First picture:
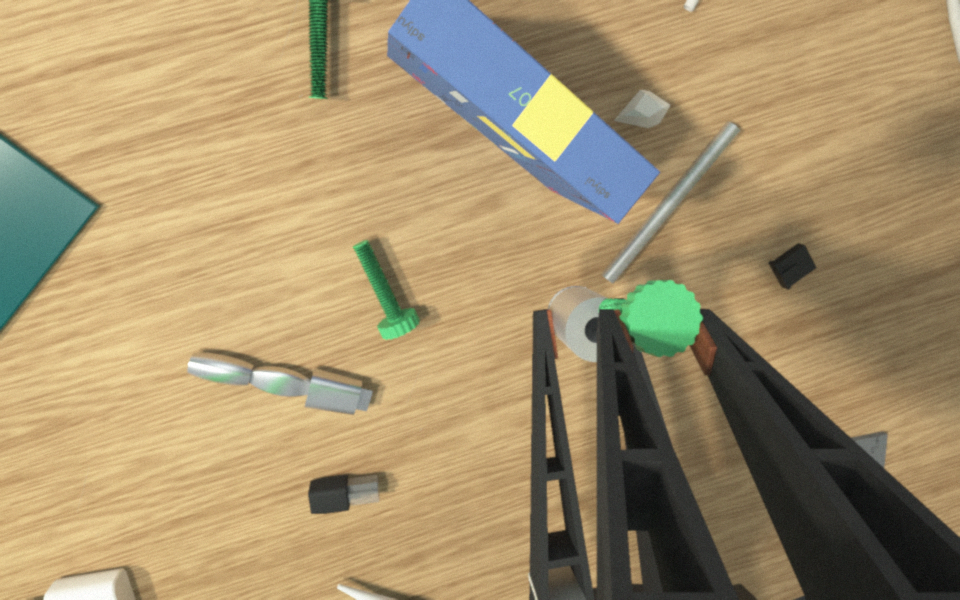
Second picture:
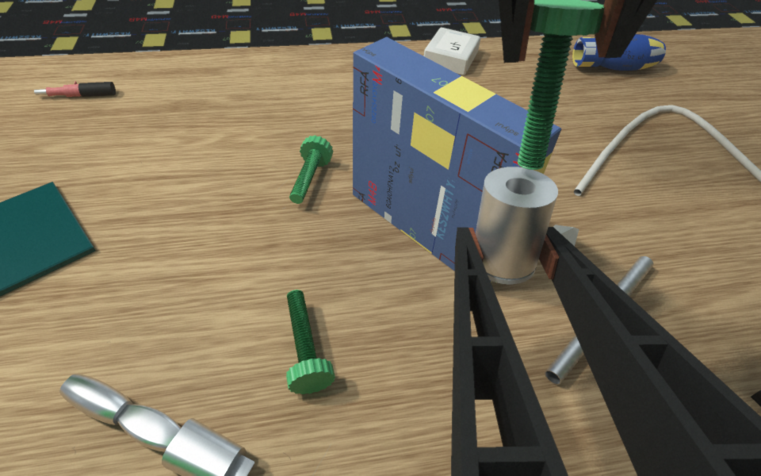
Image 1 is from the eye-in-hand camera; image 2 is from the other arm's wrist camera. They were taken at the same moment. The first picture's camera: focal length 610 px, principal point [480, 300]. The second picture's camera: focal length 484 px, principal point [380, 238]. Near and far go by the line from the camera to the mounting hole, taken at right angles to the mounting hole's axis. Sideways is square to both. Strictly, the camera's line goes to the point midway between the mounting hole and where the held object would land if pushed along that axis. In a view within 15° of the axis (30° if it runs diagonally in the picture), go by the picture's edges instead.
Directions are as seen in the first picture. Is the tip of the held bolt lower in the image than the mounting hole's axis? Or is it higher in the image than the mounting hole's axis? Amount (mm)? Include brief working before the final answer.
Tip at [610, 310], mounting hole at [597, 330]
Gap along the axis ≈ 3.3 mm
Pushed straight in, it lands at [606, 308]
Its miss has a component of 23.1 px toward the top of the picture
Scale that way ≈ 3.09 px/mm
Offset = 23.1 / 3.09 = 7.5 mm
Answer: 7.5 mm higher
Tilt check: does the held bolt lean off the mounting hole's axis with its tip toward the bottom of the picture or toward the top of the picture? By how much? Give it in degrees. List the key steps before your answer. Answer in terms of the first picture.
Tip at [610, 310]
30 mm back along its center line: [644, 315]
If it were straight, that would be at [643, 328]
The difference has a component of 11.3 px toward the top of the picture
At about 3.73 px/mm, that's 11.3 / 3.73 = 3.0 mm
Its rear end leans asin(3.0 / 30) = 6° that way, so its tip points toward the bottom of the picture
Answer: 6° down
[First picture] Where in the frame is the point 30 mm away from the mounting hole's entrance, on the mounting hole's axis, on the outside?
[628, 351]
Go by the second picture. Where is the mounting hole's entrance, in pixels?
[520, 186]
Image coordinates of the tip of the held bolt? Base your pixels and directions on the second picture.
[530, 164]
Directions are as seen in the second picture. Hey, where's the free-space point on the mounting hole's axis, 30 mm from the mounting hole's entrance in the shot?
[543, 88]
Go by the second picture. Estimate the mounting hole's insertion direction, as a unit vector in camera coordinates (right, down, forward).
[-0.01, 0.76, 0.64]
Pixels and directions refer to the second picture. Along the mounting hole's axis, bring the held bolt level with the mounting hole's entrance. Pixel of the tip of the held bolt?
[528, 174]
